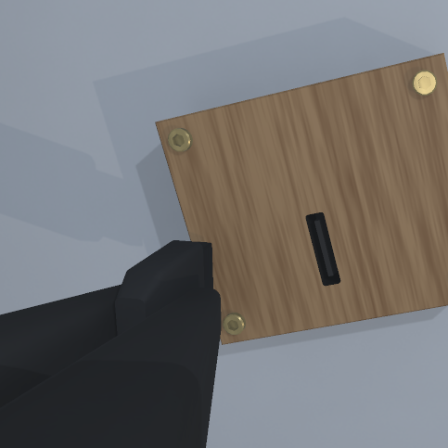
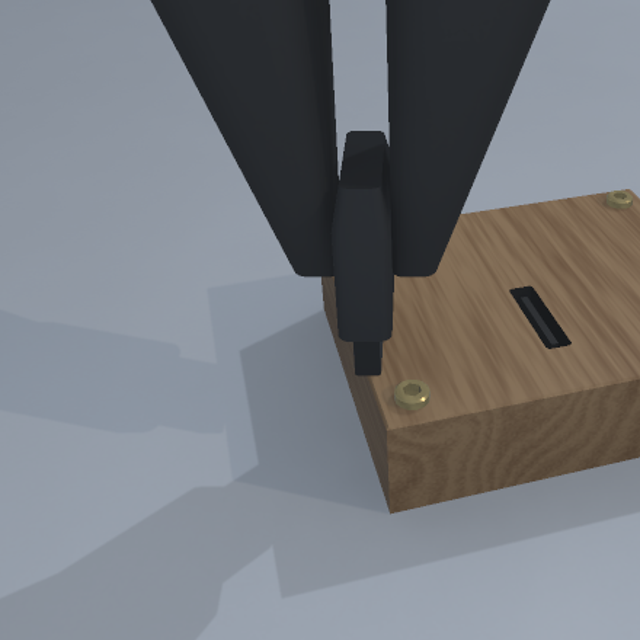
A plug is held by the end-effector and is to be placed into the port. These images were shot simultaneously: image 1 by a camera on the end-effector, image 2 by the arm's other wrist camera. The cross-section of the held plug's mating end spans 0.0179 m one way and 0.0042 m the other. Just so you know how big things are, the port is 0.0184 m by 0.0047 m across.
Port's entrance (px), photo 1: (323, 249)
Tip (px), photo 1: (205, 276)
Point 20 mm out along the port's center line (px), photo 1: (303, 277)
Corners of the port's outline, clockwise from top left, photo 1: (304, 215), (323, 211), (341, 283), (323, 286)
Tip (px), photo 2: (370, 340)
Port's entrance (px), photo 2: (539, 315)
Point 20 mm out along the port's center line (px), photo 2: (547, 217)
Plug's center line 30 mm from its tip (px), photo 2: (364, 183)
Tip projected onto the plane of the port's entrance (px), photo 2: (370, 348)
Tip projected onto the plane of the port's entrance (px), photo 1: (207, 273)
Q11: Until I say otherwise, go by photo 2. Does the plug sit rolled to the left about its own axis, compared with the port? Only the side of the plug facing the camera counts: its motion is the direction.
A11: Yes
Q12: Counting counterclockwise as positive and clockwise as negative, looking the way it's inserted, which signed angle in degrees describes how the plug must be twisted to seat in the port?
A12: 16°
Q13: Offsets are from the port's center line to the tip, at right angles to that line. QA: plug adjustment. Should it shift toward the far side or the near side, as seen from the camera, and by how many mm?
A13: Far side, 10.1 mm
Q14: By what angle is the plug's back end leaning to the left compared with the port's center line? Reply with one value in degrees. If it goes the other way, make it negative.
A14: -1
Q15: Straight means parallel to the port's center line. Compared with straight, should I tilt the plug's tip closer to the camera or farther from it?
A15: Closer to the camera.
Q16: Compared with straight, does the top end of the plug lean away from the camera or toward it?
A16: toward
